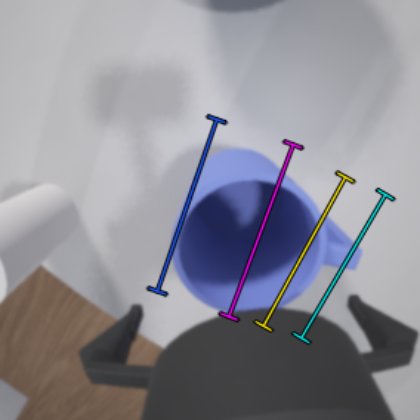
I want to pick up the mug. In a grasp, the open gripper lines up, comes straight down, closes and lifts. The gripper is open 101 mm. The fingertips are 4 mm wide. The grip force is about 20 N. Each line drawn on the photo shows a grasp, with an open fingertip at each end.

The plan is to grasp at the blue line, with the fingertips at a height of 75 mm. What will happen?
It slips out as the fingers close.
